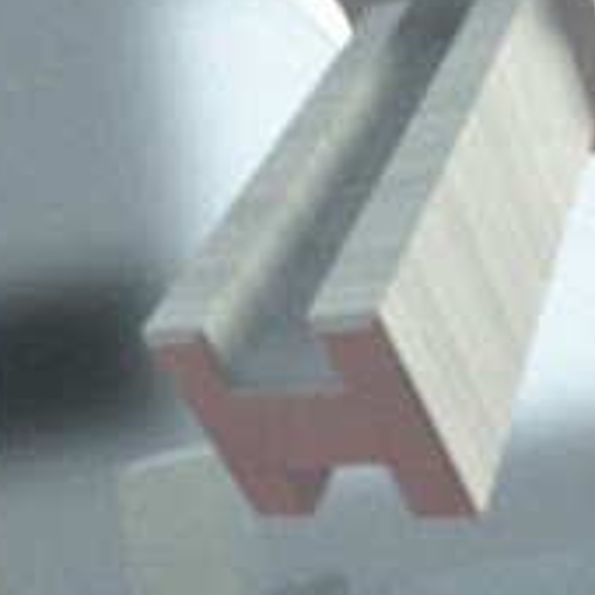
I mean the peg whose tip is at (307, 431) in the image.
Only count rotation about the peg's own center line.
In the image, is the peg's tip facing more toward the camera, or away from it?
toward
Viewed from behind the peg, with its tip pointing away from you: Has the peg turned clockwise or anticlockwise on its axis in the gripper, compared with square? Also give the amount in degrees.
anticlockwise, 21.7°
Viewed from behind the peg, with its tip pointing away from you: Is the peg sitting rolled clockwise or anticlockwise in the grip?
anticlockwise
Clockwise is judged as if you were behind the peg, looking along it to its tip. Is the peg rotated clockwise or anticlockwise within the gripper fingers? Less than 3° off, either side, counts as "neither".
anticlockwise
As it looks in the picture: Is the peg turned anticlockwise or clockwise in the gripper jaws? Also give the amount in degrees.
clockwise, 21.7°
